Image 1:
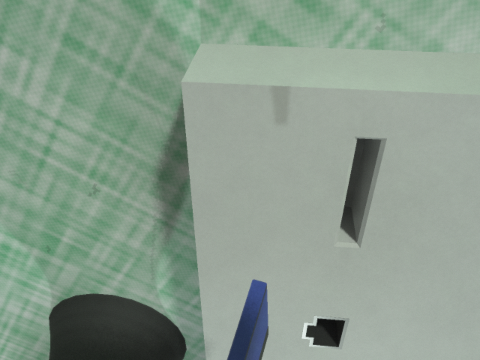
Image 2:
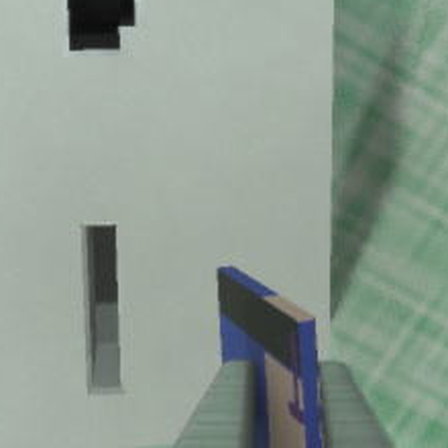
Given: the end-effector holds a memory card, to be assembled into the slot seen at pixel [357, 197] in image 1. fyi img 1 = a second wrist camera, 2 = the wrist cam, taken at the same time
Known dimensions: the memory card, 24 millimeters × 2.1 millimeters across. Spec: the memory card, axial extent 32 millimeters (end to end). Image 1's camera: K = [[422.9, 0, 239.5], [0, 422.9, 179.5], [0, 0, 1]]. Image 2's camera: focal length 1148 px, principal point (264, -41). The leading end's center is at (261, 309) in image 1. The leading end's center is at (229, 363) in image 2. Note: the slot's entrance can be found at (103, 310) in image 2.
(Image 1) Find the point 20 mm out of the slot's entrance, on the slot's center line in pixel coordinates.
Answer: (372, 277)

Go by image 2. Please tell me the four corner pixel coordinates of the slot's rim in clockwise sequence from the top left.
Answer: (85, 227), (115, 226), (120, 389), (92, 391)

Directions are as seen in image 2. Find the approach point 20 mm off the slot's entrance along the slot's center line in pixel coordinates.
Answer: (95, 390)

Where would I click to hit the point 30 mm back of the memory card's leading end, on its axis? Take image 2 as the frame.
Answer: (306, 436)

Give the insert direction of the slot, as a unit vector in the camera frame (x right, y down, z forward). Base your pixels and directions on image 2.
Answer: [-0.09, -0.22, 0.97]

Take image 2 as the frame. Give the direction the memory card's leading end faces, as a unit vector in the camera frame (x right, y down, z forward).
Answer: [-0.29, 0.09, 0.95]

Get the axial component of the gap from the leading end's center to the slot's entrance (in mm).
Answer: 23.9 mm

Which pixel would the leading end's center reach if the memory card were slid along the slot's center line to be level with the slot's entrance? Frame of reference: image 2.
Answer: (220, 271)

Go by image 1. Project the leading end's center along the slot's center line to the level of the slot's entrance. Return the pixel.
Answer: (269, 212)

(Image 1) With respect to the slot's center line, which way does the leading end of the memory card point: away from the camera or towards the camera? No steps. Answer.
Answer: towards

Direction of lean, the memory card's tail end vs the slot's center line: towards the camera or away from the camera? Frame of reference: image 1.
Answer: away

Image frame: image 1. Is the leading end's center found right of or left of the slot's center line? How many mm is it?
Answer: left, 17.6 mm

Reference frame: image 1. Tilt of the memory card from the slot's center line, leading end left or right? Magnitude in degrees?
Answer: right, 14°

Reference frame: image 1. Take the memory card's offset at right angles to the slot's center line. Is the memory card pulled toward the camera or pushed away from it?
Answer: pushed

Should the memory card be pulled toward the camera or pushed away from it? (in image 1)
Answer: pulled
